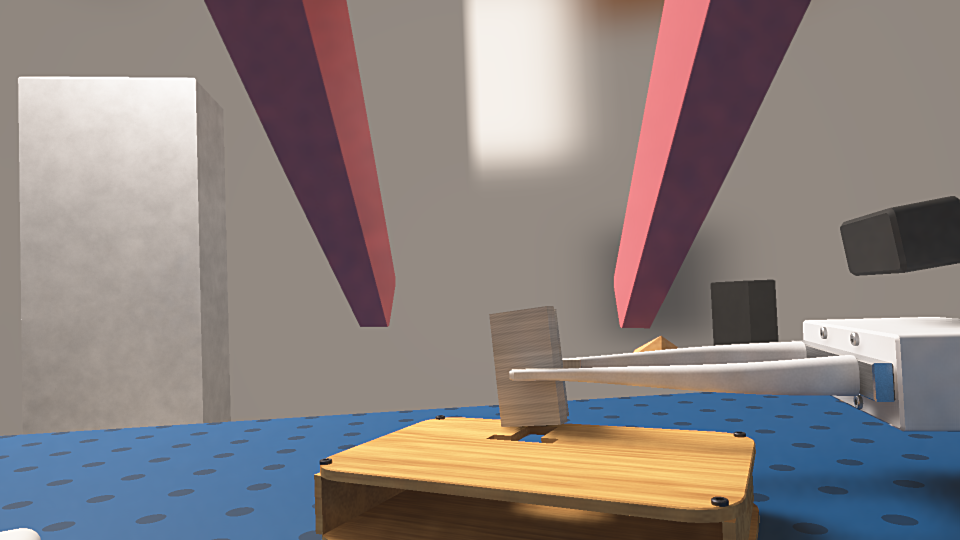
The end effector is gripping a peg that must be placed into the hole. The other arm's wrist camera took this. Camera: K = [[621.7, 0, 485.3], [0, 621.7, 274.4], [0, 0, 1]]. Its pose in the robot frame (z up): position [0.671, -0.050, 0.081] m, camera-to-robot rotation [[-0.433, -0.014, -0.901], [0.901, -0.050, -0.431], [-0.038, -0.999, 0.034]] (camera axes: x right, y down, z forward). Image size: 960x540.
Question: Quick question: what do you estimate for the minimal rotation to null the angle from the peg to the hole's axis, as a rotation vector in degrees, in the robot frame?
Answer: [-6, 3, 0]
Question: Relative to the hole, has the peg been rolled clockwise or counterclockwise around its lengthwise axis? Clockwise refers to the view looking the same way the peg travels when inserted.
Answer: Clockwise
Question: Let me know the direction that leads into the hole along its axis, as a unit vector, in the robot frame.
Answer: [0.00, 0.00, -1.00]
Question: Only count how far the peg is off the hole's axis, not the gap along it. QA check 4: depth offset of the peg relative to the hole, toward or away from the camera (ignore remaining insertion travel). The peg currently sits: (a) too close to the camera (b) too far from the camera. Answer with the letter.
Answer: b
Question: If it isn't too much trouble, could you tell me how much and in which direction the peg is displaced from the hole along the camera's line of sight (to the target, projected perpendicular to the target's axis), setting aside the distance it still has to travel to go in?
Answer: 16.6 mm away from the camera
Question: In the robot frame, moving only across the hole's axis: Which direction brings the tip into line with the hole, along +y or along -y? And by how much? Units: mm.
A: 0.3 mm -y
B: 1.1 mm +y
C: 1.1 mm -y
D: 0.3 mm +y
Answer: B
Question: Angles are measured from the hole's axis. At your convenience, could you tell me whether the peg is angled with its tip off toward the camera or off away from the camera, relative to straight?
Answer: Toward
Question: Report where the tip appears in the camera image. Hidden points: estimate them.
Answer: (543, 421)
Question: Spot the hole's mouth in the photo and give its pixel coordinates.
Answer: (531, 433)
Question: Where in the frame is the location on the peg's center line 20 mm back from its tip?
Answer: (538, 372)
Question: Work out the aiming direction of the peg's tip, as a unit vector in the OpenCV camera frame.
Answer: [0.11, 0.99, -0.13]
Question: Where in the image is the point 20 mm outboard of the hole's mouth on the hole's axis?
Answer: (529, 382)
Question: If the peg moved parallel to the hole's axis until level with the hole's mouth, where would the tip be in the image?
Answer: (544, 424)
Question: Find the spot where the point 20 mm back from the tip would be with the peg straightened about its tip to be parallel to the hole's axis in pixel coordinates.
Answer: (541, 372)
